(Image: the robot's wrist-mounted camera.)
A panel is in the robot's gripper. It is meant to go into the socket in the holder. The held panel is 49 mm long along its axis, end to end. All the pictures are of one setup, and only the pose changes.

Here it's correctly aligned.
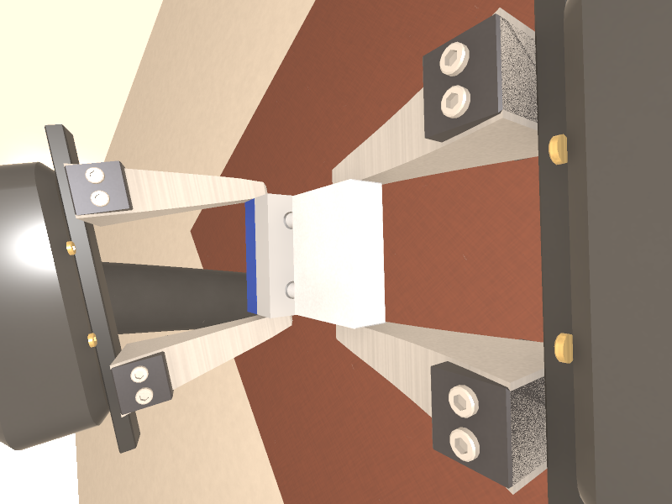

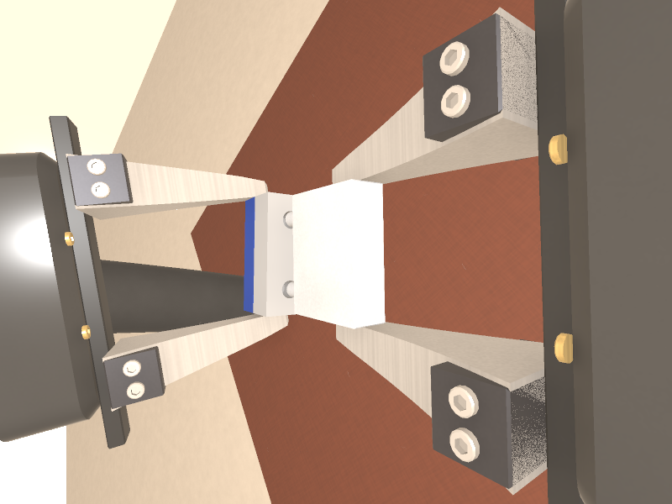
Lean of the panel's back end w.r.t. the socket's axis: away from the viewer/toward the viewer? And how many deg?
0.3° away
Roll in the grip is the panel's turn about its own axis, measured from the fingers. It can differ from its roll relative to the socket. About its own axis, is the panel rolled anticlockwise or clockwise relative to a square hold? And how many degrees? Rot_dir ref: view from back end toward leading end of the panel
0.0°
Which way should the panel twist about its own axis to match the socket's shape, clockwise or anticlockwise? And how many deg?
2.3° clockwise
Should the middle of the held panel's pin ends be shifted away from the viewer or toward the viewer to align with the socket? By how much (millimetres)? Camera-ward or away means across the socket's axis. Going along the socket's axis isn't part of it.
0 mm
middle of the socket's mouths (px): (290, 254)
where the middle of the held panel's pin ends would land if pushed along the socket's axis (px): (291, 254)
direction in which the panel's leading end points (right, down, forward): [-0.59, 0.01, 0.81]
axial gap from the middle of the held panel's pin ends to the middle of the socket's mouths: 1 mm

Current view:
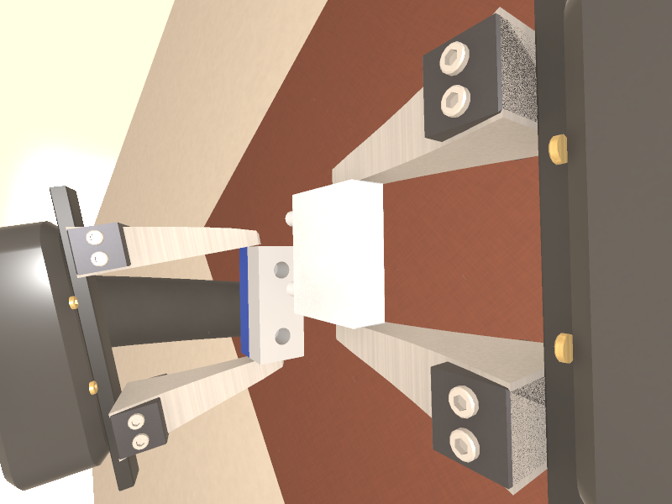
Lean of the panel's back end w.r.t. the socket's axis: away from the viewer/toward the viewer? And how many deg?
2.1° away
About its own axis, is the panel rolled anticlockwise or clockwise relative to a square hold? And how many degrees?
0.0°
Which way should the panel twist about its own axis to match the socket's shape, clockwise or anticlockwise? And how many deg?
0.0°
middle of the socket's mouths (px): (282, 303)
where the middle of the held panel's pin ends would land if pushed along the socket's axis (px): (282, 253)
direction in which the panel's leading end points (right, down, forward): [-0.59, 0.00, 0.81]
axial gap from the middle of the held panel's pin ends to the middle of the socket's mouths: 9 mm

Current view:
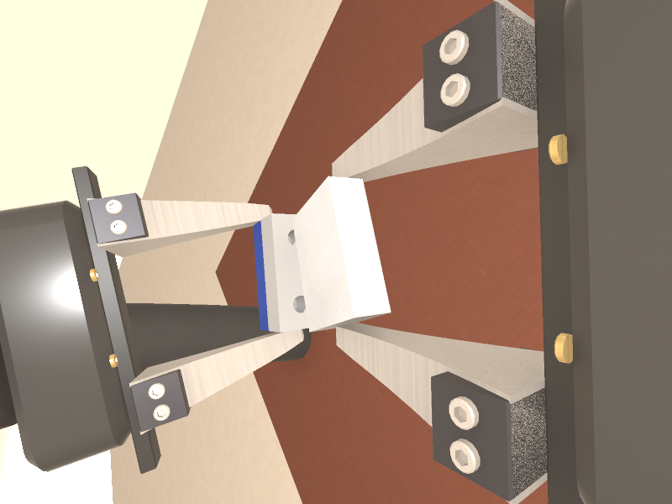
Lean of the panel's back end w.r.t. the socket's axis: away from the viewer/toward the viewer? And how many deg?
4.1° toward
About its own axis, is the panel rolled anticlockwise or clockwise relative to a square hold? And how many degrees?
1.4° anticlockwise
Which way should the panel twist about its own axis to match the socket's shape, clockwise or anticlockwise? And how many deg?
0.0°
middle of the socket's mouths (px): (298, 270)
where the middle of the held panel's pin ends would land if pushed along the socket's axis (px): (299, 280)
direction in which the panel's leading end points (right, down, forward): [-0.42, 0.30, 0.86]
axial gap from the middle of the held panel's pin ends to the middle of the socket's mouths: 5 mm

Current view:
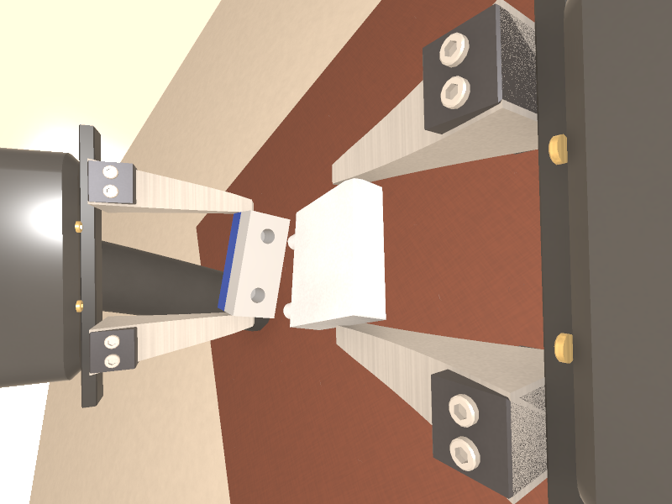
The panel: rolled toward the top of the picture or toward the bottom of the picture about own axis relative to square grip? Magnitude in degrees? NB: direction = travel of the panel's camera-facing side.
13.1° up
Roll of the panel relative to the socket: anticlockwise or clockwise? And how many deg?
2.7° clockwise
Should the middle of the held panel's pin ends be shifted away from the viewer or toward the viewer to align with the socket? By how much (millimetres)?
0 mm
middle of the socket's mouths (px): (262, 265)
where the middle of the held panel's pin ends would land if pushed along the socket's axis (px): (261, 270)
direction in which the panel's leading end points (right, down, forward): [-0.59, 0.25, 0.77]
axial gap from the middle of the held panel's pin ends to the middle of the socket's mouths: 32 mm

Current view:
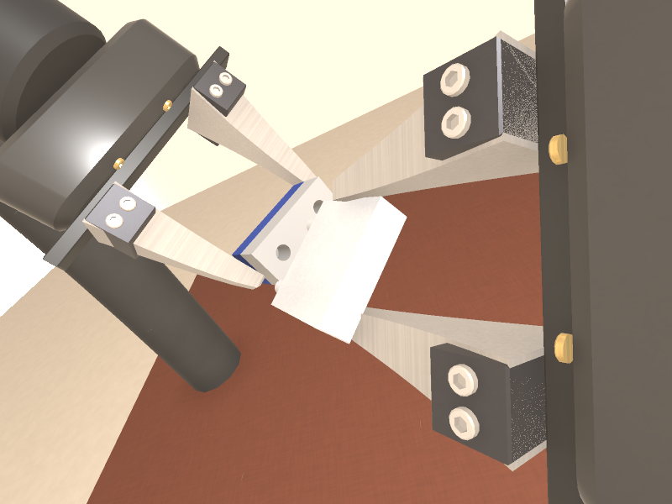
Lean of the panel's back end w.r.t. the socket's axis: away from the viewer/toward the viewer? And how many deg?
4.4° toward
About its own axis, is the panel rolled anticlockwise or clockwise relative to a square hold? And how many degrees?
28.6° clockwise
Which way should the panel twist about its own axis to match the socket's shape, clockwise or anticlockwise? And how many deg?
15.1° clockwise
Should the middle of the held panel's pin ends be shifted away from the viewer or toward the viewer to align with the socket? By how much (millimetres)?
10 mm away
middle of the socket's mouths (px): (302, 229)
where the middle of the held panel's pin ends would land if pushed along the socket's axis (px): (285, 256)
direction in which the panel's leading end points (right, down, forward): [-0.53, -0.08, 0.85]
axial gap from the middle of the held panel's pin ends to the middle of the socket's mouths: 11 mm

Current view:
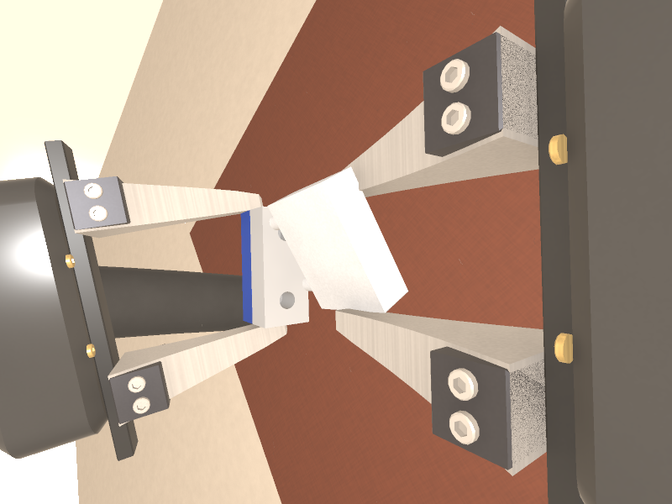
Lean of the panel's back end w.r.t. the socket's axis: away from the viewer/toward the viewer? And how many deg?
0.2° away
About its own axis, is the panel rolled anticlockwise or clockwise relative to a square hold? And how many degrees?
27.9° anticlockwise
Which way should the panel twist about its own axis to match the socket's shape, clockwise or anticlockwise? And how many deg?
27.9° clockwise
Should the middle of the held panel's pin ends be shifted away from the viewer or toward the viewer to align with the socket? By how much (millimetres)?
0 mm
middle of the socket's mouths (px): (286, 266)
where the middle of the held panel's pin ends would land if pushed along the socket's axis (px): (286, 253)
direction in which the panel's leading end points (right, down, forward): [-0.59, 0.09, 0.81]
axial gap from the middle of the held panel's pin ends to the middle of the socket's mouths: 5 mm

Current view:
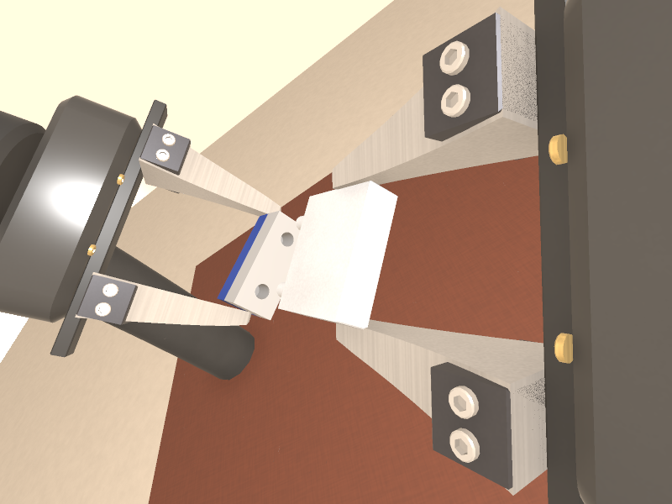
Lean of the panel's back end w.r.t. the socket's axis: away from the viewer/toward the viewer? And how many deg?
0.0°
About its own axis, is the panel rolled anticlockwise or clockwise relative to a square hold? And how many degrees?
19.3° clockwise
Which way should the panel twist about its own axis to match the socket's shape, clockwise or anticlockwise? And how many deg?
10.2° clockwise
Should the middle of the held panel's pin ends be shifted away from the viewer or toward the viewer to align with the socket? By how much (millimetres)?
7 mm away
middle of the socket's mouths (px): (275, 264)
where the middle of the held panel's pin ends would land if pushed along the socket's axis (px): (262, 256)
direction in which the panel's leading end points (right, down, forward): [-0.58, 0.02, 0.81]
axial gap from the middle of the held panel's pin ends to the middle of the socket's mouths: 30 mm
